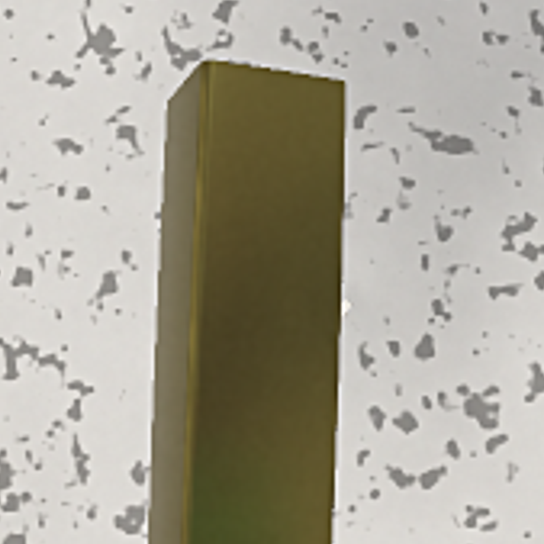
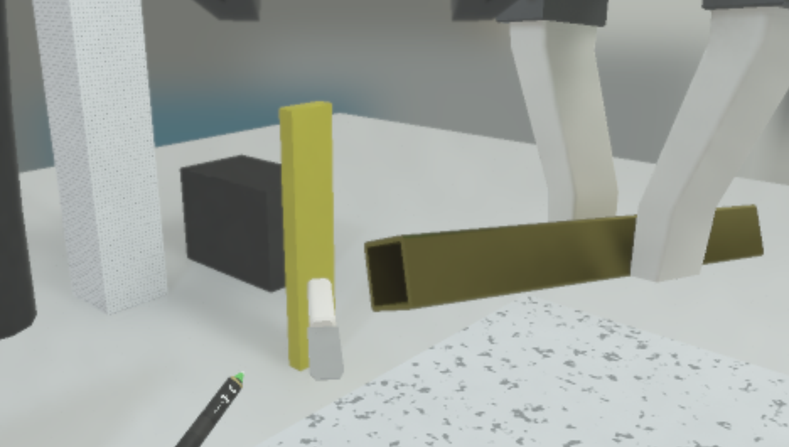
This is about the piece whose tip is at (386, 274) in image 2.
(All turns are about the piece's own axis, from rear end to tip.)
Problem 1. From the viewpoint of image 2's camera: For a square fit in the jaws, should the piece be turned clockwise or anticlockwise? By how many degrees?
17 deg clockwise
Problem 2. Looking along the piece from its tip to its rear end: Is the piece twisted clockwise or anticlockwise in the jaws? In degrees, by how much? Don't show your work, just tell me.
17 deg anticlockwise
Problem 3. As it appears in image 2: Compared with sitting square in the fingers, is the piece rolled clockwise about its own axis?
no
